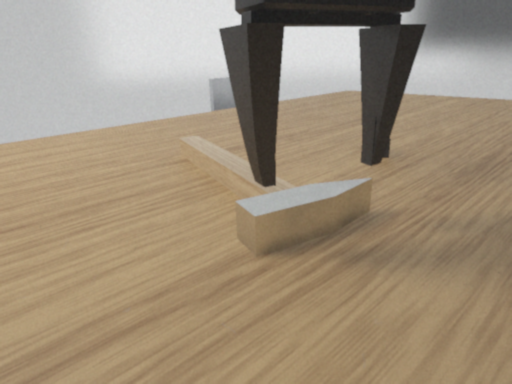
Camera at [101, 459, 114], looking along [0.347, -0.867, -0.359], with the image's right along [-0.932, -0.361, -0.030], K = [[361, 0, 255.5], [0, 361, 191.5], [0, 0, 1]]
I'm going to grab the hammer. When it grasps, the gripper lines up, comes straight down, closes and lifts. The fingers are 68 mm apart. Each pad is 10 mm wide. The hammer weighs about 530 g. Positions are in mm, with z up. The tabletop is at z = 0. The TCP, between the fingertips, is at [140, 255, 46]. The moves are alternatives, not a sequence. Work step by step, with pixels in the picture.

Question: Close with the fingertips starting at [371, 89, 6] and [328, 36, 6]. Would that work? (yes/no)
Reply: Open fingertips: [164, 148] and [214, 140]
Their height above the table: 6 mm
Way in: clear.
Between the pads: nothing. They close 9 mm to the side of it.
Answer: no

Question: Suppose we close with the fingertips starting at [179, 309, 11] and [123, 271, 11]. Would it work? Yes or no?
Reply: Open fingertips: [227, 260] and [344, 243]
Their height above the table: 11 mm
Way in: clear.
Between the pads: nothing. They close 12 mm to the side of it.
Answer: No
